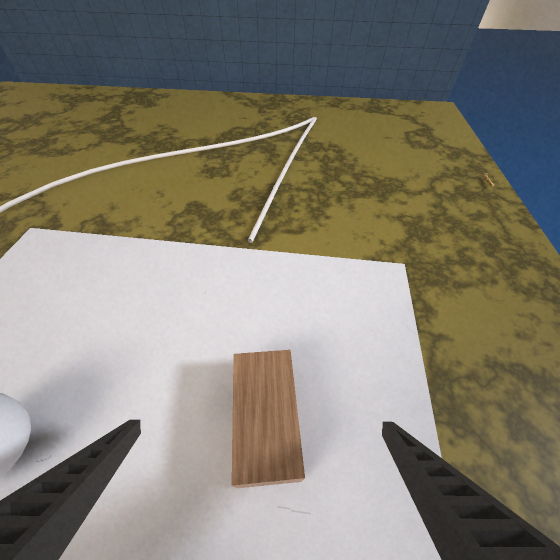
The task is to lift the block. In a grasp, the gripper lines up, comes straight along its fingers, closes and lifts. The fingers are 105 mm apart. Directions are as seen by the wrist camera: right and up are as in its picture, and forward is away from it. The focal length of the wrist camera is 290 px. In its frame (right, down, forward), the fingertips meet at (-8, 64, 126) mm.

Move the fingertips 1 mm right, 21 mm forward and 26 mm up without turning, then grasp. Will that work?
No.

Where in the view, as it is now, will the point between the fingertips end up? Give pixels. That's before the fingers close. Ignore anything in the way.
(265, 354)
